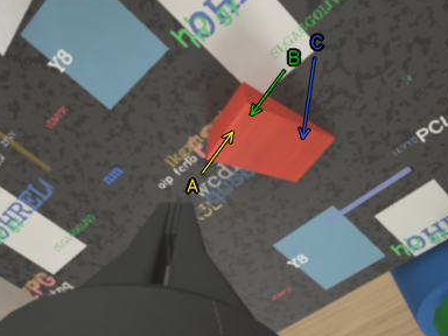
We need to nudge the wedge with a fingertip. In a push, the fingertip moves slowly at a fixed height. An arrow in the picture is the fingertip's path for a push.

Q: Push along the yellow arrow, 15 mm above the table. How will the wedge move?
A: It slides, and turns clockwise by about 30° (seen from above).
